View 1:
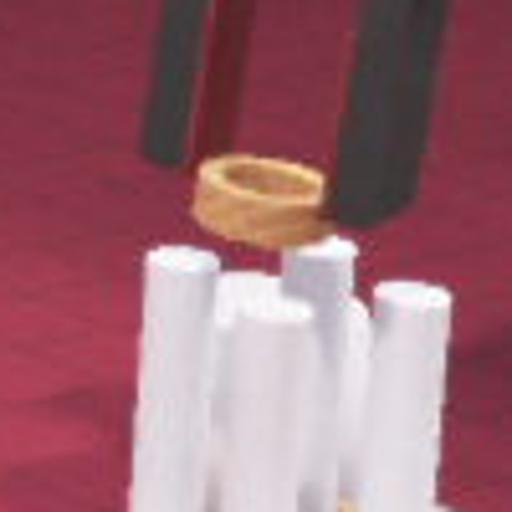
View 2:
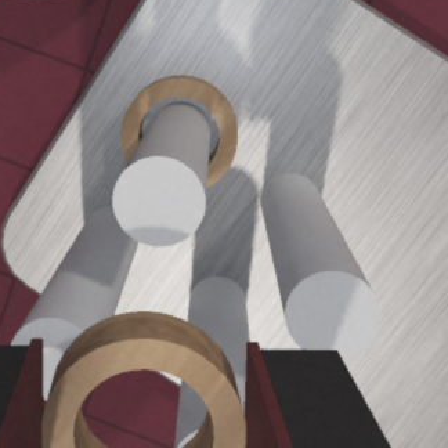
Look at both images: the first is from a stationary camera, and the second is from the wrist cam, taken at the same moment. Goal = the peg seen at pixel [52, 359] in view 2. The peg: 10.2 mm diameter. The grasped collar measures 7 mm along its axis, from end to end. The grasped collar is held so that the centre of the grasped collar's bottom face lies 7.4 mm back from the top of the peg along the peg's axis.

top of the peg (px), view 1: (183, 259)
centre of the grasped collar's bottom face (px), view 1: (261, 224)
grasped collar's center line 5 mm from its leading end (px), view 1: (267, 191)
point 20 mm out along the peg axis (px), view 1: (193, 123)
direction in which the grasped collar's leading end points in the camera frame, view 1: [-0.11, 0.97, 0.23]
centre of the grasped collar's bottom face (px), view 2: (144, 398)
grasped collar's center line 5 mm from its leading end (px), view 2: (143, 426)
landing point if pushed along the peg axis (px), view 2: (150, 364)
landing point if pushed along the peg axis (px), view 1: (258, 275)

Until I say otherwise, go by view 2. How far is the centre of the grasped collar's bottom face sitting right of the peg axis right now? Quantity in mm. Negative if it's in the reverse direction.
11

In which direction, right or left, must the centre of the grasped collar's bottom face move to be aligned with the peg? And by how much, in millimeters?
left, 11 mm

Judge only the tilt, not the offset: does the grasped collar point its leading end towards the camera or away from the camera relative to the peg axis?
away

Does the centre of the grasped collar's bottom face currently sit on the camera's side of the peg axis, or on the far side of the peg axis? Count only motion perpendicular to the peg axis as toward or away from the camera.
camera's side

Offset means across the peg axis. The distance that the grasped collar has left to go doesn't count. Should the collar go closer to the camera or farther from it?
Farther

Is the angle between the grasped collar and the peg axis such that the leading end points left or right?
left

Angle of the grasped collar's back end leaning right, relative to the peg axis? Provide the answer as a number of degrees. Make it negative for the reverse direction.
5.1
